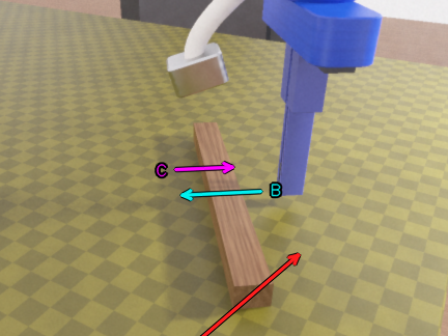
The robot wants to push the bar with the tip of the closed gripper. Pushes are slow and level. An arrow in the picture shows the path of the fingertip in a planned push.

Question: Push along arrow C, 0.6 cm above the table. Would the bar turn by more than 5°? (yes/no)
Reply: yes
